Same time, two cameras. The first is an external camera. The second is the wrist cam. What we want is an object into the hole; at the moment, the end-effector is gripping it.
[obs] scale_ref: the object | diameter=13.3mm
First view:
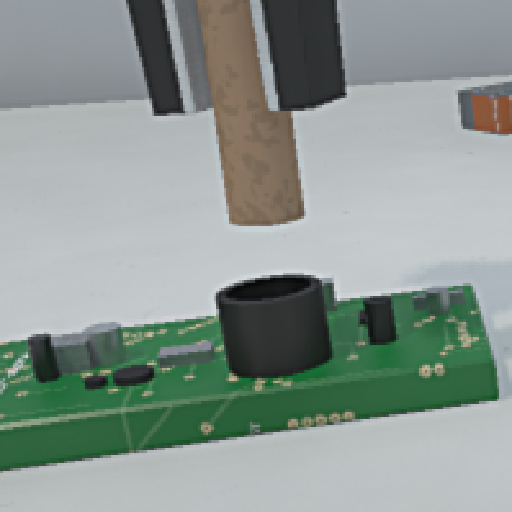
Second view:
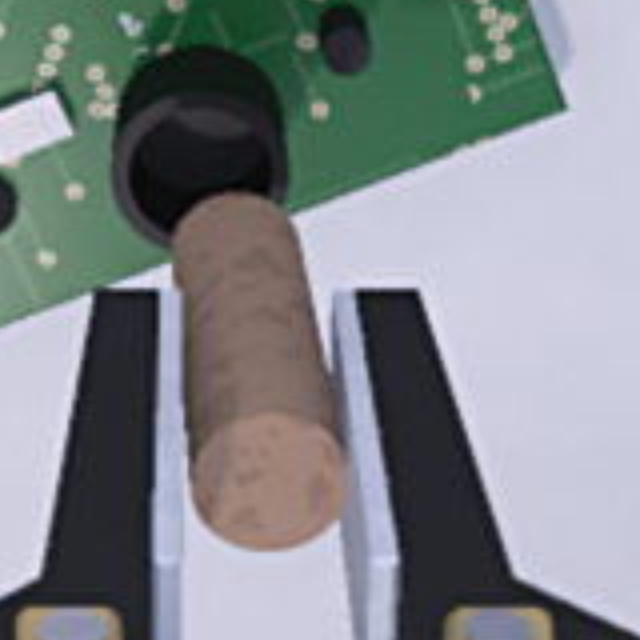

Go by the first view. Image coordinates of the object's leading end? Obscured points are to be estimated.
(267, 217)

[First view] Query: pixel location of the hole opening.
(268, 288)

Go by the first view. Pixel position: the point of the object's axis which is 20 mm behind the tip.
(252, 108)

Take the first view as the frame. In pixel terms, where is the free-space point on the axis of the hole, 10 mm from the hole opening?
(259, 237)

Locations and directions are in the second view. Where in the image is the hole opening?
(200, 175)

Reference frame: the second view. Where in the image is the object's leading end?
(236, 252)

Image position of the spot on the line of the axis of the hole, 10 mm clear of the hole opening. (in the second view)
(201, 215)

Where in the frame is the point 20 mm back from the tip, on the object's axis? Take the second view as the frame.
(250, 348)

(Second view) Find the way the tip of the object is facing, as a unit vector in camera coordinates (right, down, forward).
[-0.04, -0.40, 0.91]

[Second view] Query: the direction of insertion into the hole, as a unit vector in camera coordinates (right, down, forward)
[0.00, -0.40, 0.92]

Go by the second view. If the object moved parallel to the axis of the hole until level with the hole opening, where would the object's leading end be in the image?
(233, 194)

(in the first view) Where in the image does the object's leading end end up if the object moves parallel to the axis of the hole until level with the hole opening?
(280, 291)

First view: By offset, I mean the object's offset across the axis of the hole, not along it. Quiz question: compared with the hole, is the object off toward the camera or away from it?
Toward it

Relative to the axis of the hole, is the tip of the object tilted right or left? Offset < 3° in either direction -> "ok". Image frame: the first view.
ok

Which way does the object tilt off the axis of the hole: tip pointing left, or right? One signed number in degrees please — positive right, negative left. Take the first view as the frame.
-2

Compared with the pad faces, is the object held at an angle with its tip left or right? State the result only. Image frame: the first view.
left

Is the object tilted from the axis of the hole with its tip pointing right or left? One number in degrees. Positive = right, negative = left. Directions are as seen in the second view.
-2

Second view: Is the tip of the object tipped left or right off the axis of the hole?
left
